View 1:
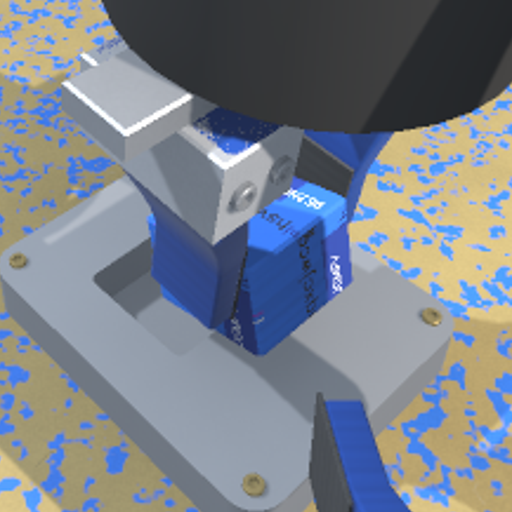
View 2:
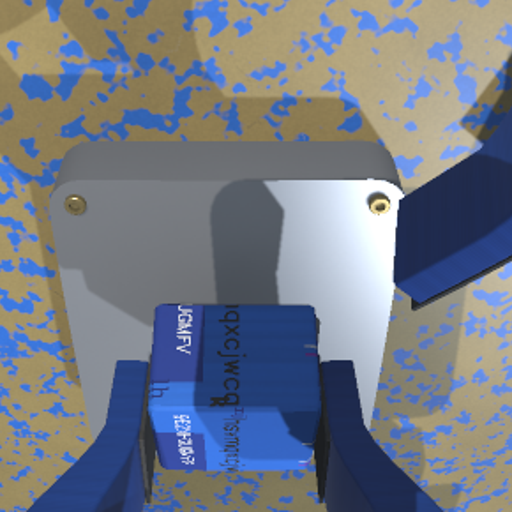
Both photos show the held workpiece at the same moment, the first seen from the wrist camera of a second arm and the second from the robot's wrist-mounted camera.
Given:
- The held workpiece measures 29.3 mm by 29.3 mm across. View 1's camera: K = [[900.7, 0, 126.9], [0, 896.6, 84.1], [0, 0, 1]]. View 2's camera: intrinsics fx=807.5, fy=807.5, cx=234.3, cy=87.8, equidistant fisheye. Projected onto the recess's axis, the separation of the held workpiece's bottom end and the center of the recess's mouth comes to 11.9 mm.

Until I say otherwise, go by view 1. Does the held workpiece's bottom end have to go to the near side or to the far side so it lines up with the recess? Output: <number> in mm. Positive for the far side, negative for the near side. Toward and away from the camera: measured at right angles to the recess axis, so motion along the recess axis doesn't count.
11

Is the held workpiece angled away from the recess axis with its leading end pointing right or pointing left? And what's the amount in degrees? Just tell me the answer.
right, 10°

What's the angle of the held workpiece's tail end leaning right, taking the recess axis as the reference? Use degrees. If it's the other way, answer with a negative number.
-10

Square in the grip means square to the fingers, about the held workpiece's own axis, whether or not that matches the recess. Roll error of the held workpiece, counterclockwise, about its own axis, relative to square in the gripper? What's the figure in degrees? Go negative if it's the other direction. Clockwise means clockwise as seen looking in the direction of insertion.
0

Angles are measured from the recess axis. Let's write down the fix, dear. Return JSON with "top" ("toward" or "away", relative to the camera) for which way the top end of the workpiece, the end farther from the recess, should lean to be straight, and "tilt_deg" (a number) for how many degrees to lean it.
{"top": "toward", "tilt_deg": 9}

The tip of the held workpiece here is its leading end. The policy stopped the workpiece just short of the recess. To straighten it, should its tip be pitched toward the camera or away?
Its tip should be pitched away from the camera.
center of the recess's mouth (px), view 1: (181, 281)
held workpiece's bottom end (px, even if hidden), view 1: (256, 290)
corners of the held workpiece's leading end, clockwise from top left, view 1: (164, 297), (252, 233), (351, 282), (260, 357)
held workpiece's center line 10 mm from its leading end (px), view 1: (251, 252)
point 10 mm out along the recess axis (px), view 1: (181, 251)
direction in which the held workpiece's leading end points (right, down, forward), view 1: [0.18, 0.88, 0.44]
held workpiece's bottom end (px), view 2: (235, 342)
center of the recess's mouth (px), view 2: (248, 363)
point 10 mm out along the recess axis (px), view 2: (248, 398)
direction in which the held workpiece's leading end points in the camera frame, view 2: [0.00, -0.67, 0.74]
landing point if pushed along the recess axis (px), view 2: (235, 300)
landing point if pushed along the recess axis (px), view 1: (253, 325)
